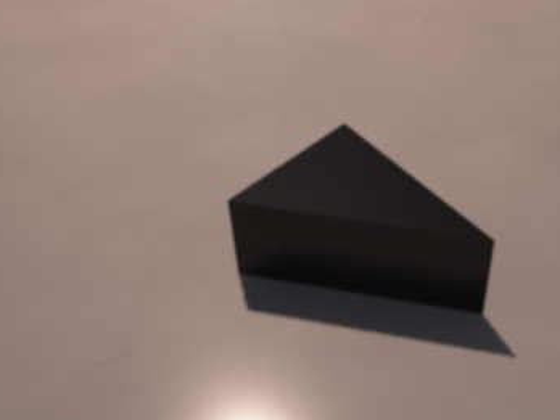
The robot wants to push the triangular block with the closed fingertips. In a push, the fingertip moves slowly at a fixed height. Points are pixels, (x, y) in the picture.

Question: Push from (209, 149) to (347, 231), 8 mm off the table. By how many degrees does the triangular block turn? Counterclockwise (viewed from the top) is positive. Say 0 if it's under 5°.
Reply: 0
